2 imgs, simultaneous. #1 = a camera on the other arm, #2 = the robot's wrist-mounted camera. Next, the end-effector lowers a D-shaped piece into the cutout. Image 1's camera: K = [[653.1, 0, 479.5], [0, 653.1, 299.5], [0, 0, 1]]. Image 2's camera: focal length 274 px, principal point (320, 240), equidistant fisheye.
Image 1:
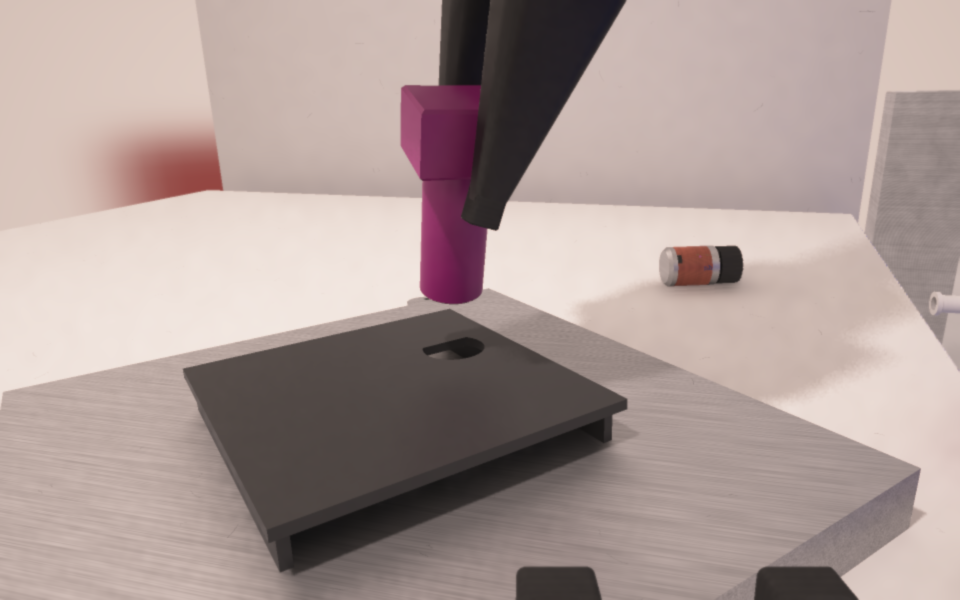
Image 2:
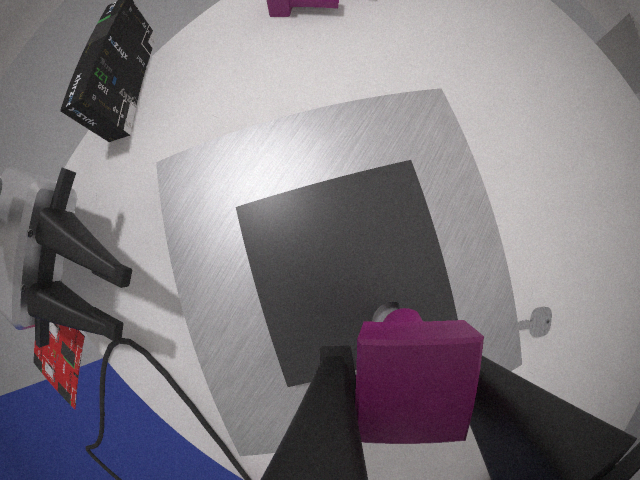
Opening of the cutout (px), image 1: (453, 347)
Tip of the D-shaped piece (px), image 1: (451, 288)
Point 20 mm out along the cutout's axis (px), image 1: (451, 290)
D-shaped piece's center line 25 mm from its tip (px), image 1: (454, 217)
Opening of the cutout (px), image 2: (391, 321)
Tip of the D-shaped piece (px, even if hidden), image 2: (403, 330)
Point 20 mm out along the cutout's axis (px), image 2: (403, 330)
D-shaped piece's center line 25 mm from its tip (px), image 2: (407, 349)
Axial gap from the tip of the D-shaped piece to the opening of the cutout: 20.5 mm
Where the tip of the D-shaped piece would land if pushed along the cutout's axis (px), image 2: (391, 321)
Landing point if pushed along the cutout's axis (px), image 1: (453, 347)

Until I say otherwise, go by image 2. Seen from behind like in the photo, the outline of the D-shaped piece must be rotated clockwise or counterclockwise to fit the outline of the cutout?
counterclockwise

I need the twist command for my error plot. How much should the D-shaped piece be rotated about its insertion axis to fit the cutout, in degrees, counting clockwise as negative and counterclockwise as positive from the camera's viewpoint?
16°

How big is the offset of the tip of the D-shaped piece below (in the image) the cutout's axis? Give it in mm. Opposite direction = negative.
0.0

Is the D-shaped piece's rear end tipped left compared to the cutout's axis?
Yes

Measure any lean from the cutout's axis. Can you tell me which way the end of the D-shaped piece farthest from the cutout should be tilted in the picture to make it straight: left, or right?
Right

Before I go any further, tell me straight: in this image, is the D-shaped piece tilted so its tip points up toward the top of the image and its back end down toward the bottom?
Yes

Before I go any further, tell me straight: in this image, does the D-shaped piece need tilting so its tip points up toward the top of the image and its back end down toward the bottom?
No
